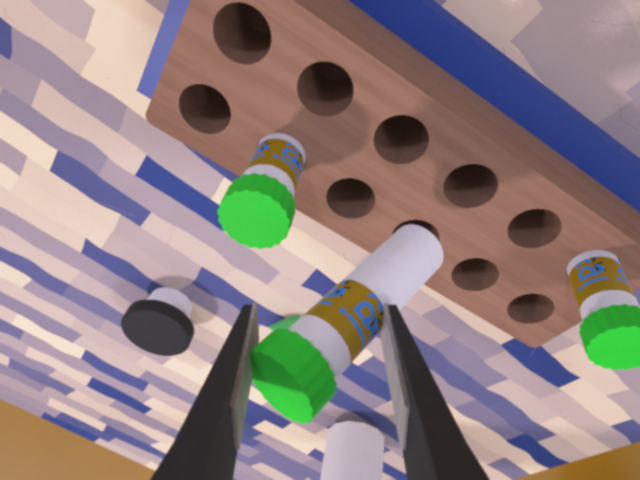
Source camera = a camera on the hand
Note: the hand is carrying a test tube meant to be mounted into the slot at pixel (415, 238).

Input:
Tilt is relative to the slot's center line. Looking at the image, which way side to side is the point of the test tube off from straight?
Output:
Right
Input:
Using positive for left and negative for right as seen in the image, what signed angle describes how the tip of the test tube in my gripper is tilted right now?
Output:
-30°
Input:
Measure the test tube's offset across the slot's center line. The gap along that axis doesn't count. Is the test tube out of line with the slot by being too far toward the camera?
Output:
Yes
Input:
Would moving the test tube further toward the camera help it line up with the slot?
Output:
No
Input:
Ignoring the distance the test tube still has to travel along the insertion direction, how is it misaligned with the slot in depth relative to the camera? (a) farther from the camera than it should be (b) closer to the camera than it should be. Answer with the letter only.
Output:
b
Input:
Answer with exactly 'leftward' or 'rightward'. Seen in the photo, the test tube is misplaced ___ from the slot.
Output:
rightward
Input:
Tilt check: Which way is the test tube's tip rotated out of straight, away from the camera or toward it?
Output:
The tip is rotated 5° away from the camera.
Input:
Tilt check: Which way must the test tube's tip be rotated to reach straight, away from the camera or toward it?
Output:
The tip must be rotated 5° toward the camera.
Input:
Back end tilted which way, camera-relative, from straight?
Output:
Toward the camera.
